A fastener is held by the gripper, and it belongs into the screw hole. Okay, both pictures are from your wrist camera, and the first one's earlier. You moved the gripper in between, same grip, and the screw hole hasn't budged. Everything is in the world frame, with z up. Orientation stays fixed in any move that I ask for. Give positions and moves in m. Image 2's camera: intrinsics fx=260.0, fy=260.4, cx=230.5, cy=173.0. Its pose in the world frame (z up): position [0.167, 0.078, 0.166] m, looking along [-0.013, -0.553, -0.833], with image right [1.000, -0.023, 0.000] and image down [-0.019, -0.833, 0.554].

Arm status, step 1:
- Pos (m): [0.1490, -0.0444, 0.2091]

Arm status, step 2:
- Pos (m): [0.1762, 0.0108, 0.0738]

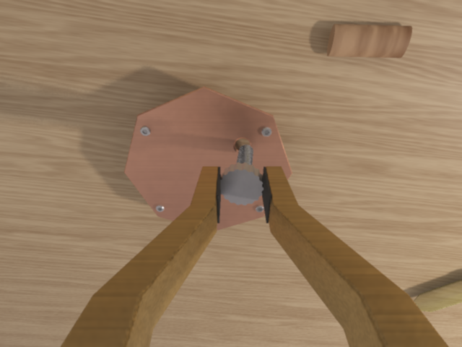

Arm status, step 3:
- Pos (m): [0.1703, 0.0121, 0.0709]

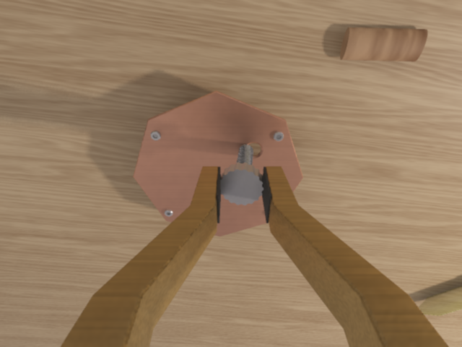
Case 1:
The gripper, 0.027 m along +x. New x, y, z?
[0.1973, 0.0121, 0.0709]
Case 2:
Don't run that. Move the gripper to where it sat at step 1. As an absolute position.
[0.1490, -0.0444, 0.2091]
